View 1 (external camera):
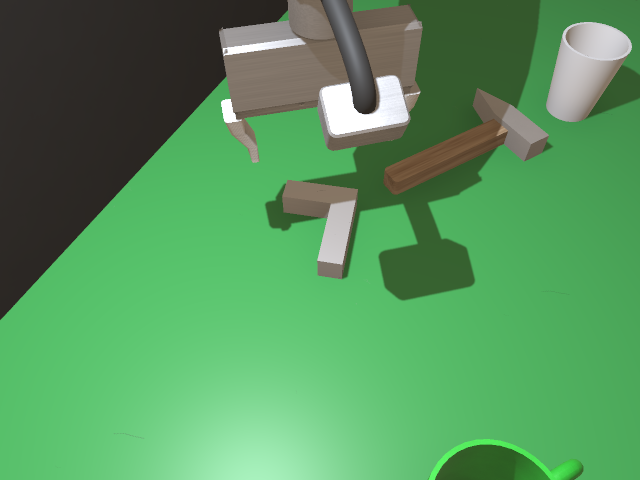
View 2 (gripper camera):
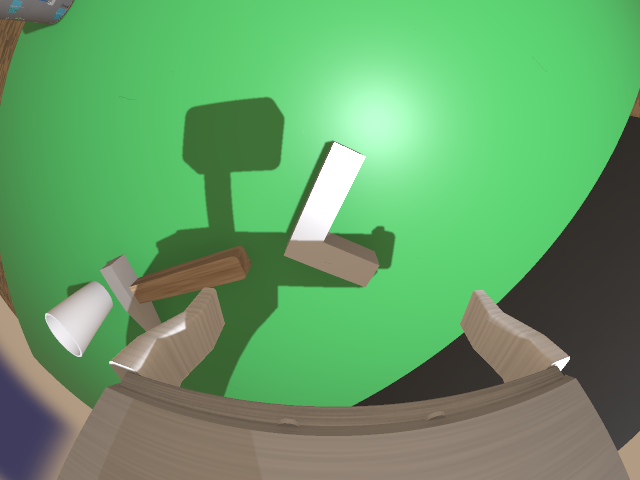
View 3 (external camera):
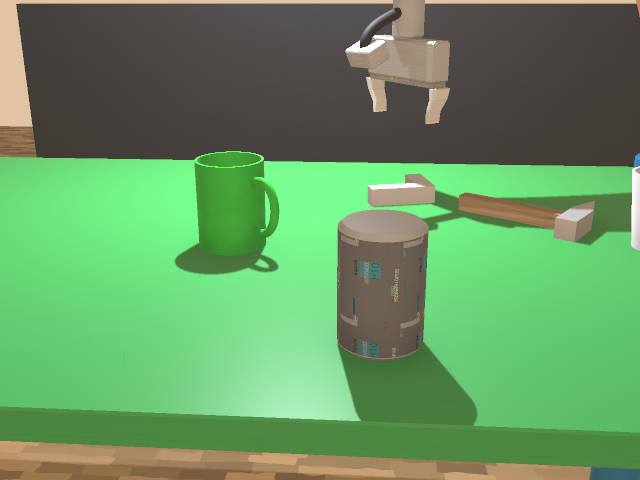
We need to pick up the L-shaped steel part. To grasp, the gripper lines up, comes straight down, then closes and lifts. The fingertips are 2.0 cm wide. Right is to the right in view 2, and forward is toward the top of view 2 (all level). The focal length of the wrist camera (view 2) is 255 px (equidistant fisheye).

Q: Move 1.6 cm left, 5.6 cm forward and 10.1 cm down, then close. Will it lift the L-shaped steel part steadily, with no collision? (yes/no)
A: no

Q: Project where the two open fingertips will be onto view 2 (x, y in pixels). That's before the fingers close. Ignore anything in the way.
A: [242, 147] and [392, 149]
